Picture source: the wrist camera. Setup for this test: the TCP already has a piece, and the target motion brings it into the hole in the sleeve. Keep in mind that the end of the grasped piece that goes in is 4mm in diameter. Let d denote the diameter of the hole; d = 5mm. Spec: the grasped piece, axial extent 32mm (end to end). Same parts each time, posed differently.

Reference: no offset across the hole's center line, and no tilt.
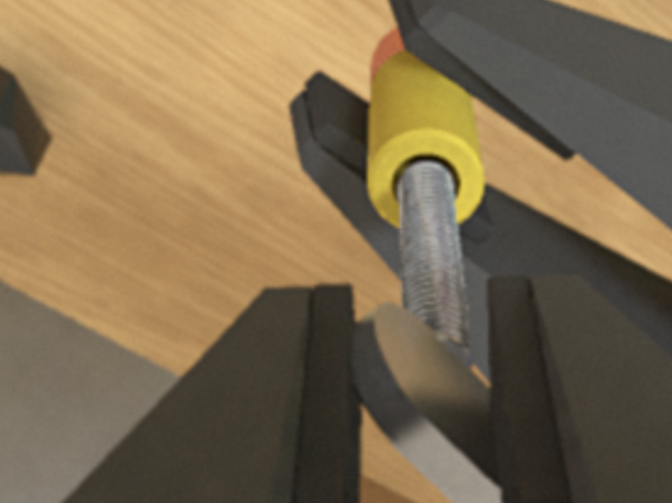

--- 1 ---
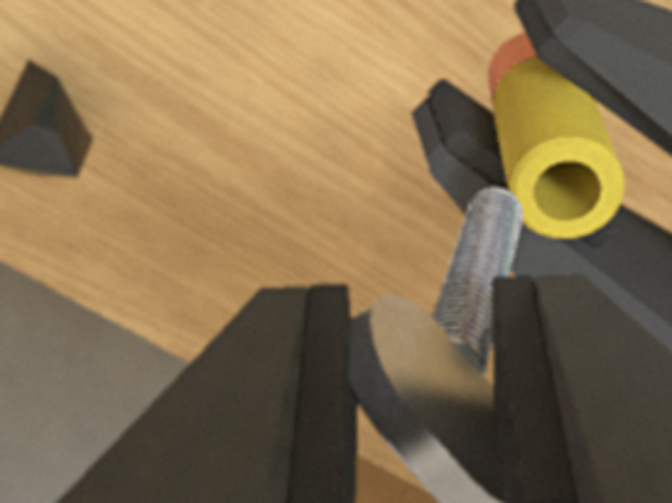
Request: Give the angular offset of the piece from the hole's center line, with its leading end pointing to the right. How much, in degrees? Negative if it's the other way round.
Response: 9
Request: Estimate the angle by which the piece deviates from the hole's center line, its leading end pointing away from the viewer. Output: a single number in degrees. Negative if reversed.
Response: 7

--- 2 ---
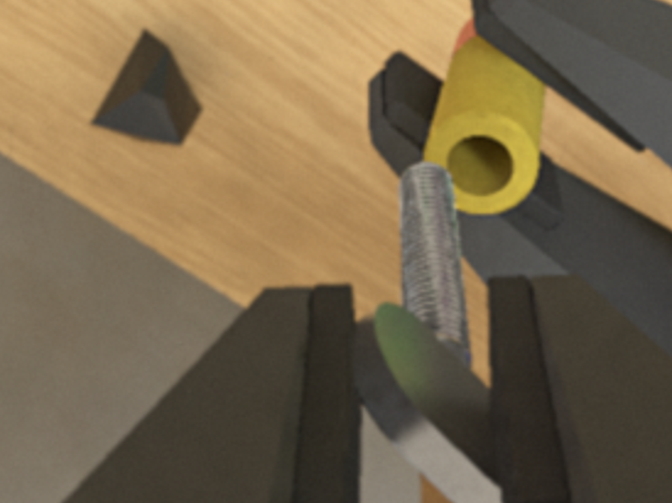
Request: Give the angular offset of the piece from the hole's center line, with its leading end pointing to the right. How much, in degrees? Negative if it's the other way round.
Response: -8
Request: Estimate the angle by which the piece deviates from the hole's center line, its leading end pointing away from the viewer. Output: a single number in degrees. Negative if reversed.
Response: 2

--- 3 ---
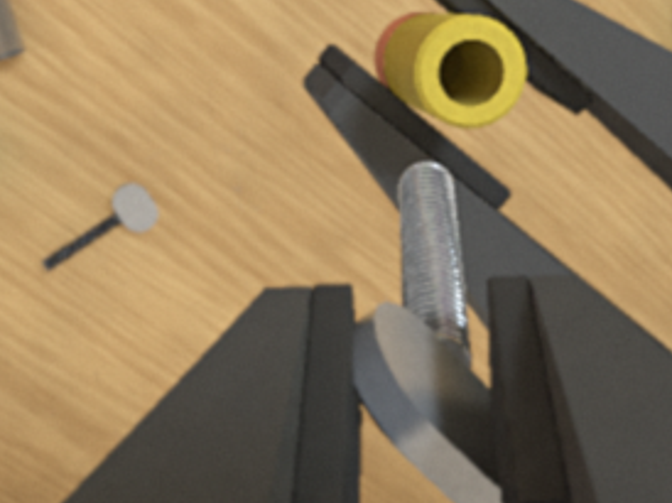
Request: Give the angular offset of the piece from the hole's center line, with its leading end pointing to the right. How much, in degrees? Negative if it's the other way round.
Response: 7
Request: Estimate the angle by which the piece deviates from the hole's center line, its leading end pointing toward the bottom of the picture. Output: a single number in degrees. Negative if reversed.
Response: -18
